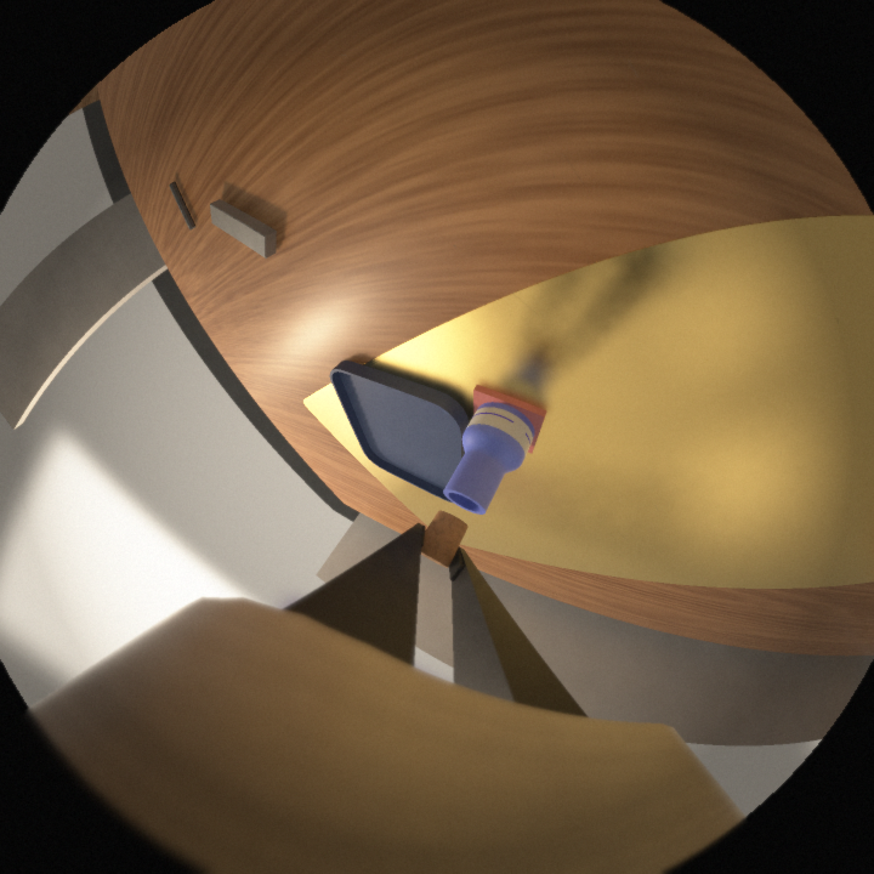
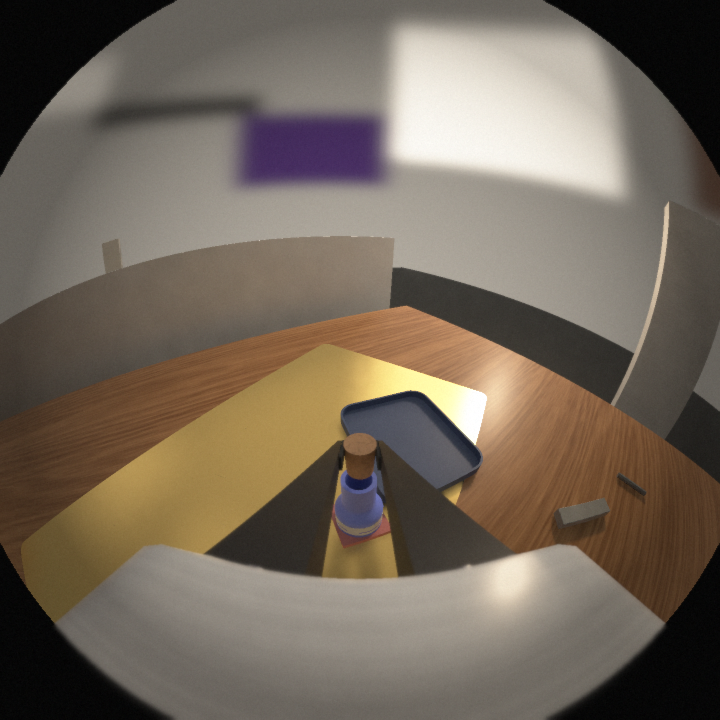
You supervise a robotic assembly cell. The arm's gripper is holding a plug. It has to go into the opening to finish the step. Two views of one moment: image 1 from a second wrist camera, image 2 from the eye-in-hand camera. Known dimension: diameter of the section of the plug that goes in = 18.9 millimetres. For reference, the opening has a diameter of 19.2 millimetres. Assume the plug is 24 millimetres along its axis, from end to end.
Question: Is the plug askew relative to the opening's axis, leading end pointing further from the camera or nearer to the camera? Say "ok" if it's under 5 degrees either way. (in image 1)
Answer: ok
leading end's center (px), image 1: (453, 519)
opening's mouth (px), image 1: (464, 502)
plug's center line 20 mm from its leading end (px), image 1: (434, 552)
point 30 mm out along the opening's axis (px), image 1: (436, 551)
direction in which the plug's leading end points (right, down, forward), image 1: [0.49, -0.77, 0.40]
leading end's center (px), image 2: (359, 469)
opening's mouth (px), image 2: (358, 479)
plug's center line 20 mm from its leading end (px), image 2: (359, 448)
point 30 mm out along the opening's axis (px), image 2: (358, 449)
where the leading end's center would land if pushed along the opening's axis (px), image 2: (359, 479)
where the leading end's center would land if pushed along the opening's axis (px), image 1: (462, 501)
